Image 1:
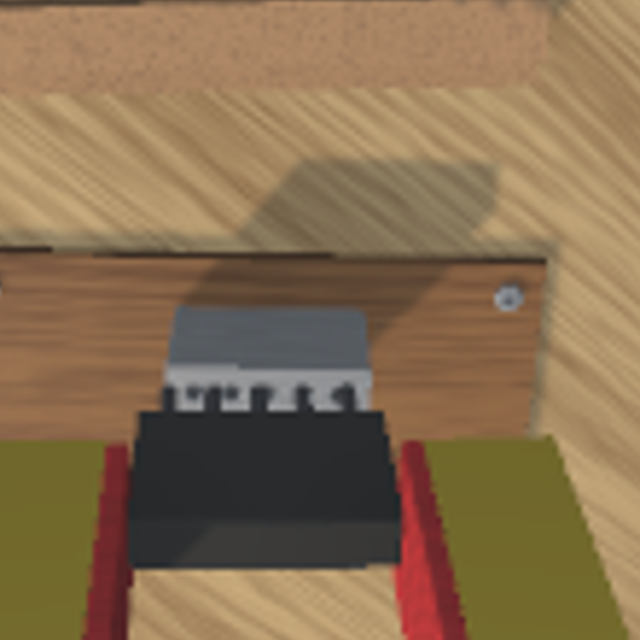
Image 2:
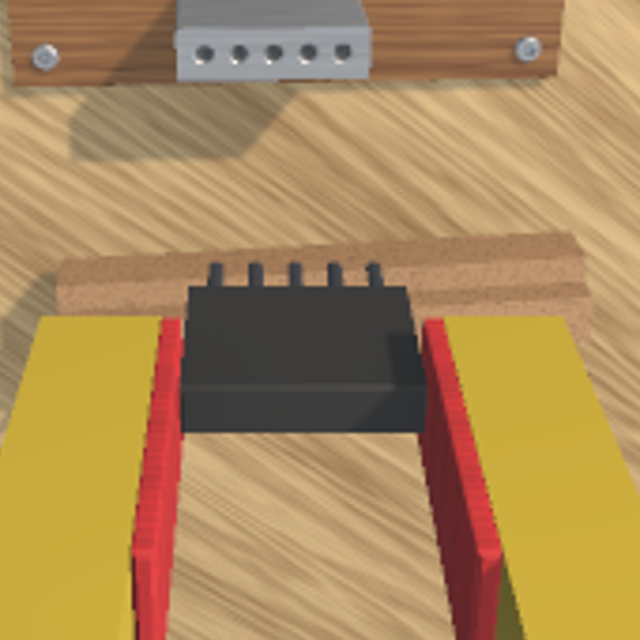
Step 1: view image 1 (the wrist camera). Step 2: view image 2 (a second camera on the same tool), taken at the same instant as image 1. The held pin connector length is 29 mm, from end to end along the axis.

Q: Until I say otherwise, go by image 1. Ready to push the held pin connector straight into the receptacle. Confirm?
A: Not yet. Tilt the held pin connector's rear end 3° to the left, pivoting on its leading end. Move the held pin connector 1 mm to the right and 18 mm further from the camera. Then slide it straight in.

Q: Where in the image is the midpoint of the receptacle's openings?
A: [268, 394]

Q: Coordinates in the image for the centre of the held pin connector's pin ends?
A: [258, 390]

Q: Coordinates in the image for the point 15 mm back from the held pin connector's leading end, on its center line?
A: [261, 466]

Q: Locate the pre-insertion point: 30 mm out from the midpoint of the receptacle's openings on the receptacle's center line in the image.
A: [265, 525]

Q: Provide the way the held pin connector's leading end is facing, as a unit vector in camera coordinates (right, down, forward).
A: [0.00, -0.35, 0.94]

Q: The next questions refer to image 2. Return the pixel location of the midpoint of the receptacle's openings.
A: [273, 54]

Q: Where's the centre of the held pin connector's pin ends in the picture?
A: [295, 267]

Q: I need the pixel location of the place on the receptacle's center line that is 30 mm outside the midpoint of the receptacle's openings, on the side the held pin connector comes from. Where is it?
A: [287, 143]

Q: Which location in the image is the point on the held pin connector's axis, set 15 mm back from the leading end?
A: [298, 336]

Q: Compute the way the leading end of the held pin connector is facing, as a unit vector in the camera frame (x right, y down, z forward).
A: [0.00, -0.35, 0.94]

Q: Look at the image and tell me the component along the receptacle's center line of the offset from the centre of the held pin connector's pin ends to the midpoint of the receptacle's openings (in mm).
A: 29

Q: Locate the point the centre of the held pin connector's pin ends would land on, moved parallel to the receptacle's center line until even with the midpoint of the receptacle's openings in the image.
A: [280, 165]

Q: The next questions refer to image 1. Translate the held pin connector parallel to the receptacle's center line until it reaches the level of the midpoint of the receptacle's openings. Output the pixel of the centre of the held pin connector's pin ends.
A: [261, 276]

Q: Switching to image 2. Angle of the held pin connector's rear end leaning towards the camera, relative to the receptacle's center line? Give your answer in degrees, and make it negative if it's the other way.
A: +1

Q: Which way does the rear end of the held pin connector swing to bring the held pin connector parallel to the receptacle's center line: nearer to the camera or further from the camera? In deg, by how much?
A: 1° further
